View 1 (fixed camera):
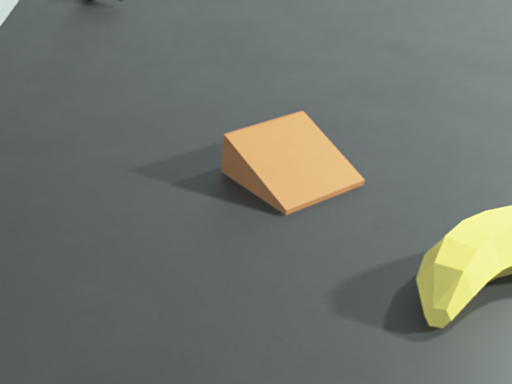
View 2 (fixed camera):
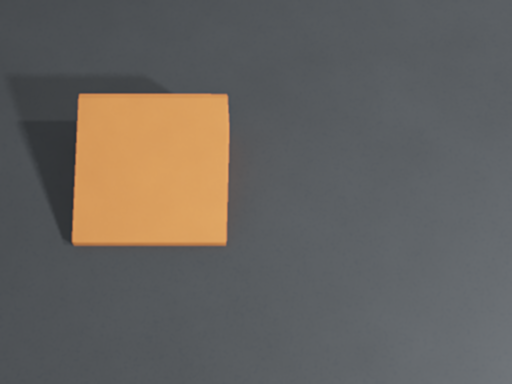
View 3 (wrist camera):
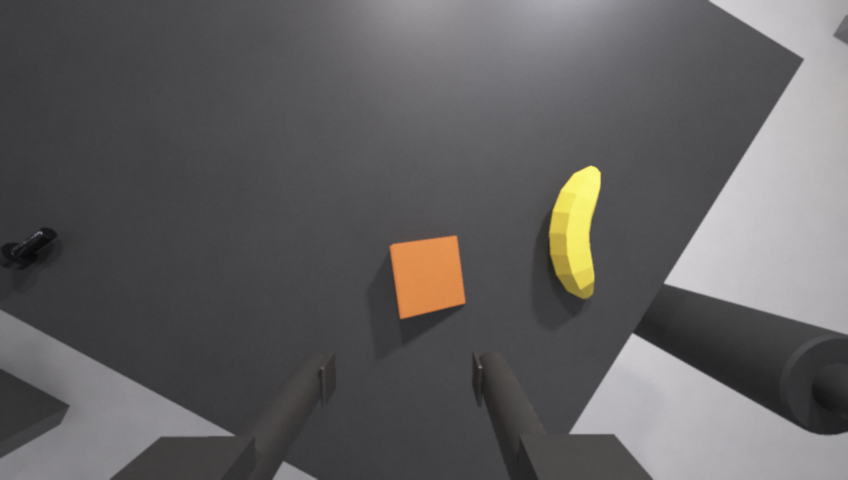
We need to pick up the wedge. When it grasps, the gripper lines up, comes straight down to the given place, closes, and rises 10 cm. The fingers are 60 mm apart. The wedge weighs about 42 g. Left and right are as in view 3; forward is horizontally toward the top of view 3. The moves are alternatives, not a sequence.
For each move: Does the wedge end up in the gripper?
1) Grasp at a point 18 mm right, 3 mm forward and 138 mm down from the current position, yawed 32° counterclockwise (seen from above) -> No
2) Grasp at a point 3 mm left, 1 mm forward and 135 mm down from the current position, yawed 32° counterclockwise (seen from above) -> No
